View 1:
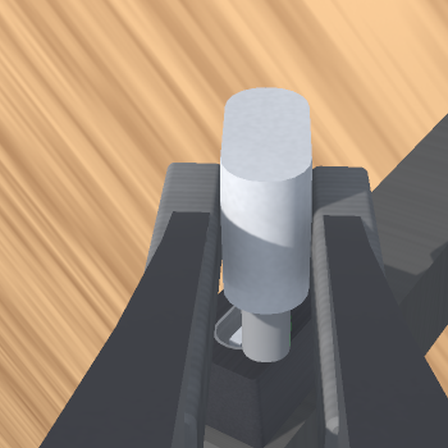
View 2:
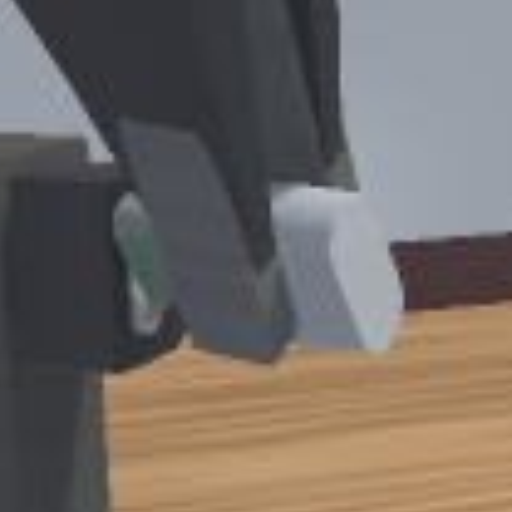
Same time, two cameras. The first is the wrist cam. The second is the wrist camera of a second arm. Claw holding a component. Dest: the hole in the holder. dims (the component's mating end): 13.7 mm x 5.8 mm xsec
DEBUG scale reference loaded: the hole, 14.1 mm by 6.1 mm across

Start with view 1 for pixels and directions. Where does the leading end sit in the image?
[266, 324]
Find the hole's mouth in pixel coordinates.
[258, 311]
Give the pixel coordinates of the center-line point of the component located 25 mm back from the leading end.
[266, 154]
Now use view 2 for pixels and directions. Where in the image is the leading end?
[140, 248]
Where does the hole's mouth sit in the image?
[145, 268]
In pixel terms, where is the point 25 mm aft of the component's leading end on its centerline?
[342, 271]
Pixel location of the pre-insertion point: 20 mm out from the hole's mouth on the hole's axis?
[306, 281]
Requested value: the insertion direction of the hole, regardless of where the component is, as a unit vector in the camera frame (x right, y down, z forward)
[-0.93, -0.07, 0.36]
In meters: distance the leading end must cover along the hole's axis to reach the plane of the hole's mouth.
0.0017 m
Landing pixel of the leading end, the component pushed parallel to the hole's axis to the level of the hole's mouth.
[126, 247]
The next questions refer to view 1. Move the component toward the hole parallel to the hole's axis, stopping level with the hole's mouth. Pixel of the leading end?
[267, 334]
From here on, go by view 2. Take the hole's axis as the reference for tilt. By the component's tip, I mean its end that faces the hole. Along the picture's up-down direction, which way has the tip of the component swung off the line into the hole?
Upward
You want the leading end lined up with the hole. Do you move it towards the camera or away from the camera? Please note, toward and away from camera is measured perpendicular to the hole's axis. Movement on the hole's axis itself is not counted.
away
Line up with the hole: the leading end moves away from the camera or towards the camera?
away
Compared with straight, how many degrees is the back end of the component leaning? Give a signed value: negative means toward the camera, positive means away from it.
-3°
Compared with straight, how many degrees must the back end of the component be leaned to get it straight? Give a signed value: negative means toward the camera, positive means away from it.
+3°
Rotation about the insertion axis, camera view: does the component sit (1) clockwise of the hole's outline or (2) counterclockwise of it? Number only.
2
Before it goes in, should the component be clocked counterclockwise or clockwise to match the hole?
clockwise
